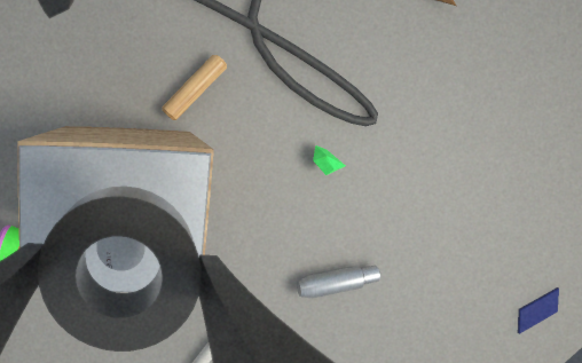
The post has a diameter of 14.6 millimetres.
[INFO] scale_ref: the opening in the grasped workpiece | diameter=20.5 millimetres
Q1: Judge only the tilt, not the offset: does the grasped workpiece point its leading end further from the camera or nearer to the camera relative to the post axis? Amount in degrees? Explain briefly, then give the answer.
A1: If it were straight, the grasped workpiece would be seen about 20° from end-on
It's seen about 17° from end-on
Its rear end leans 20 - 17 = 3° nearer to the camera, so its leading end points further from the camera
=> 3 degrees further
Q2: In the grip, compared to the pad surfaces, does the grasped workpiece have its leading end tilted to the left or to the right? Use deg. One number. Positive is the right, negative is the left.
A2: 0
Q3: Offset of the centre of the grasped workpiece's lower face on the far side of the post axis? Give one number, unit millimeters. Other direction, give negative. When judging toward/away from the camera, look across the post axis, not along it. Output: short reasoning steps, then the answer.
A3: Leading end at [122, 257], post at [120, 248]
Gap along the axis ≈ 13.9 mm
Pushed straight on, it lands at [125, 242]
Its miss has a component of 6.4 px nearer to the camera
Scale that way ≈ 3.16 px/mm
Offset = 6.4 / 3.16 = 2.0 mm
=> -2.0
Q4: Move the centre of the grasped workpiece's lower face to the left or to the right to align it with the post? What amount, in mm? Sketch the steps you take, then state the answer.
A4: Leading end at [122, 257], post at [120, 248]
Gap along the axis ≈ 13.9 mm
Pushed straight on, it lands at [125, 242]
Its miss has a component of 3.7 px to the right
Scale that way ≈ 3.32 px/mm
Offset = 3.7 / 3.32 = 1.1 mm
=> 1.1 mm left
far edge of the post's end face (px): [116, 270]
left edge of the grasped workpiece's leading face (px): [52, 245]
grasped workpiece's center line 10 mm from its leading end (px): [120, 269]
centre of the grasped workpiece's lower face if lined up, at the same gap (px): [117, 264]
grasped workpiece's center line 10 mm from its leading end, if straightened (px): [120, 270]
